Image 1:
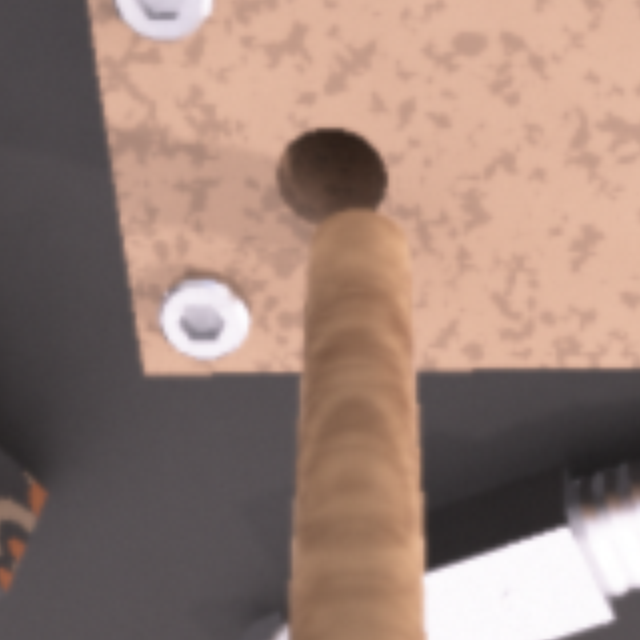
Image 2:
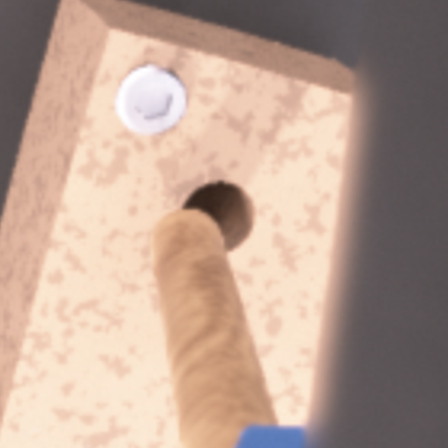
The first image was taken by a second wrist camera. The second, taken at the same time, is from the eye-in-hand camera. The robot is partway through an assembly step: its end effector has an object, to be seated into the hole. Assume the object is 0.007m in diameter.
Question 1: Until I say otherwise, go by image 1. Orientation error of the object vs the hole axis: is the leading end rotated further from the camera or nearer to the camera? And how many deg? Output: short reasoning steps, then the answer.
If it were straight, the object would be seen about 26° from end-on
It's seen about 33° from end-on
Its rear end leans 33 - 26 = 7° further from the camera, so its leading end points nearer to the camera
Final answer: nearer, 7°
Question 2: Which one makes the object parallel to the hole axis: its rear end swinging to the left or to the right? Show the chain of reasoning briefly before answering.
Leading end at (358, 247)
30 mm back along its center line: (357, 553)
If it were straight, that would be at (313, 502)
The difference has a component of 54.7 px to the right
At about 18.95 px/mm, that's 54.7 / 18.95 = 2.9 mm
Its rear end leans asin(2.9 / 30) = 6° that way, so its leading end points to the left
Final answer: left
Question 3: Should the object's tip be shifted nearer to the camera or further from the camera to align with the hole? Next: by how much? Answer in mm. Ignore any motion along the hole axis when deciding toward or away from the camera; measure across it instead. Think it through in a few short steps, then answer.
Image 1: leading end at (358, 247), hole at (331, 178)
Image 2: leading end at (185, 240), hole at (217, 218)
Let g be the gap along the axis, d the offset away from image 1's camera, and s the offset to the right in image 1
s ≈ 2.8 mm
In image 1 it looks 4.2 mm out along the axis: 0.41 g + 0.91 d - 0.03 s = 4.2
In image 2 it looks -0.2 mm out along the axis: 0.4 g - 0.85 d + 0.34 s = -0.2
Solving: g = 3.6 mm, d = 3.1 mm
Final answer: nearer, 3.1 mm
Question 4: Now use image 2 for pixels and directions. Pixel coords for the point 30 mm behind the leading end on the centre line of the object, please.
(219, 388)
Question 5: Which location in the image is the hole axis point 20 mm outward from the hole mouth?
(274, 293)
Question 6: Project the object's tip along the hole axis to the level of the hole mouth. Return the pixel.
(177, 228)
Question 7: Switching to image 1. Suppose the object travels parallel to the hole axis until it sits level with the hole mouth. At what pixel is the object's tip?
(362, 225)
